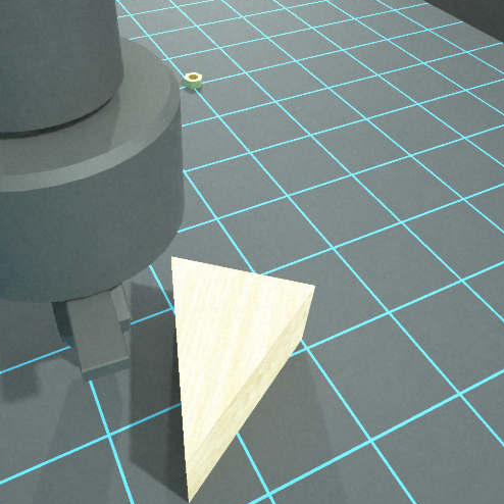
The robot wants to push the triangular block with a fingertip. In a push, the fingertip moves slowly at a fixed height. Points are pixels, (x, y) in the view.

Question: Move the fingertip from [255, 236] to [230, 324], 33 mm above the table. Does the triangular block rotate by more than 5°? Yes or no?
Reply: No

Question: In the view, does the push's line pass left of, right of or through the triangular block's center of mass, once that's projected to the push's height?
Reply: Through it

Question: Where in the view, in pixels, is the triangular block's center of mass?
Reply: [224, 350]

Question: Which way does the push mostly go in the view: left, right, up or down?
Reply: down
